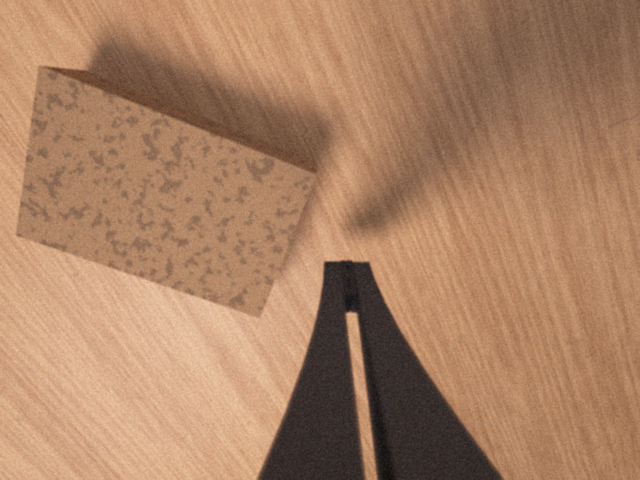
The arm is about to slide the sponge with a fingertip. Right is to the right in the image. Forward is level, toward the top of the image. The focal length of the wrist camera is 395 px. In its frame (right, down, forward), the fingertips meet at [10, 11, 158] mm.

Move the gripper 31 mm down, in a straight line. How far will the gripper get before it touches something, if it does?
About 19 mm

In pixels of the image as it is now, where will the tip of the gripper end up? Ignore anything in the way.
[342, 241]

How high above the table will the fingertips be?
-12 mm
